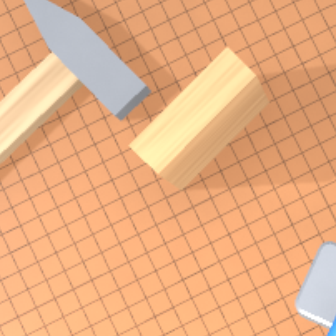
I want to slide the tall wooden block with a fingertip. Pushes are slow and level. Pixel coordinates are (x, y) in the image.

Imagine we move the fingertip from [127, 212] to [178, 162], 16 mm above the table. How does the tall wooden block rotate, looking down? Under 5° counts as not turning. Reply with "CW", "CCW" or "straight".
straight
